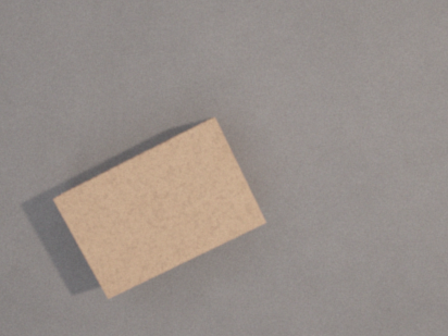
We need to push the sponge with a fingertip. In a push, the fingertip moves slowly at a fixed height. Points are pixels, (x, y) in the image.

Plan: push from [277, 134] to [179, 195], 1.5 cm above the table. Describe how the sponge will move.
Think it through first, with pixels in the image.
In the image, it goes mostly left.
The center of mass is at [161, 206].
The push's line passes through the center of mass.
Pushing left, through the center of mass, slides it with almost no turn.
Answer: It slides along with almost no turn.
